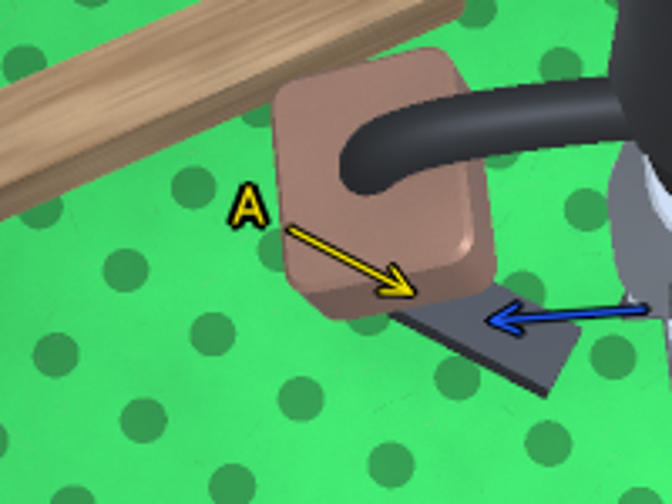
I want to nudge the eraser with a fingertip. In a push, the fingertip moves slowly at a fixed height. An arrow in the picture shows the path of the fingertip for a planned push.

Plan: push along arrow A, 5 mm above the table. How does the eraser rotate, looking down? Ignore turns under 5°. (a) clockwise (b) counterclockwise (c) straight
c
